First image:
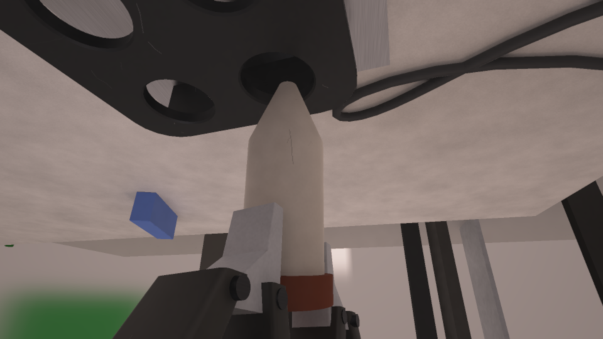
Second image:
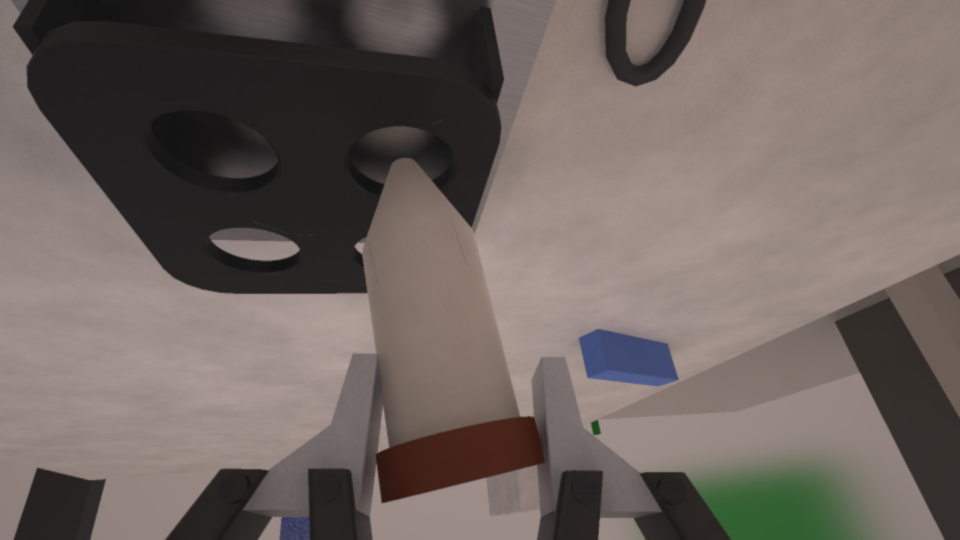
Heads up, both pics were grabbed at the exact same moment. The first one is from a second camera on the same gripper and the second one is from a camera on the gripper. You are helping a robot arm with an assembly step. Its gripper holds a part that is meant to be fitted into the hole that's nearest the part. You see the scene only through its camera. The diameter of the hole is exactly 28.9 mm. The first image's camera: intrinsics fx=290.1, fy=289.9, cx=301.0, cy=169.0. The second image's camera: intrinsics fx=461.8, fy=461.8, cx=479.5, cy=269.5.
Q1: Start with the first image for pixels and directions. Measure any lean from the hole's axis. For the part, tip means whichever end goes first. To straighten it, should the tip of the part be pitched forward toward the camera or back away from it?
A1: The tip should be pitched back away from the camera.
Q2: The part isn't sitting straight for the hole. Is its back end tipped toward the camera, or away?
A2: Away
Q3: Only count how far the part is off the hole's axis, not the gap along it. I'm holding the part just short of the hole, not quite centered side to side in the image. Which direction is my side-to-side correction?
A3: Leftward.
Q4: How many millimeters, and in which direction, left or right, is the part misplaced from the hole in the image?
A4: 4.2 mm, right
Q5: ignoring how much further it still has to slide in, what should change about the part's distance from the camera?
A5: make it farther
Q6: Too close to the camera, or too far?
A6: Too close.
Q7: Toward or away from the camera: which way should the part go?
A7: Away from the camera
